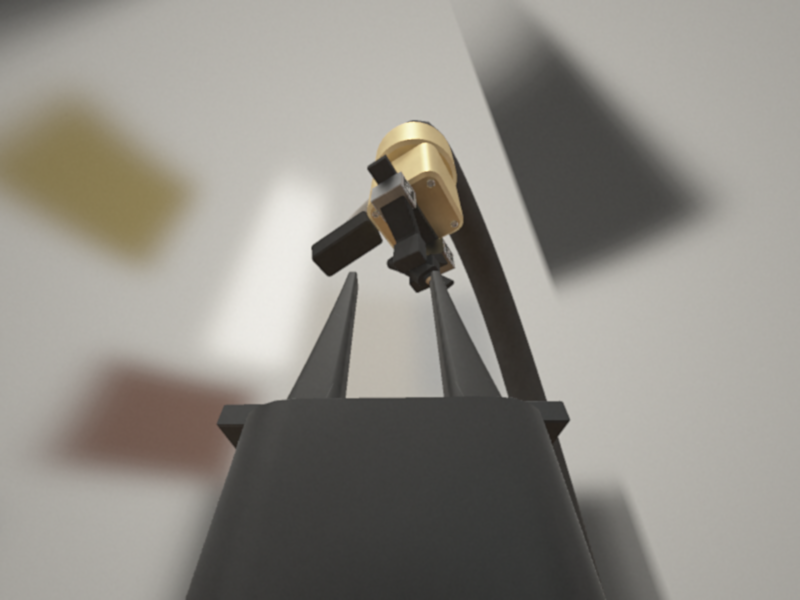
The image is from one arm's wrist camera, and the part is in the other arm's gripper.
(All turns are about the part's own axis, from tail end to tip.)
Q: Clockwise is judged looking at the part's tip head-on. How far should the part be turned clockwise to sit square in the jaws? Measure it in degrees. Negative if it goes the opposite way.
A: -13.0
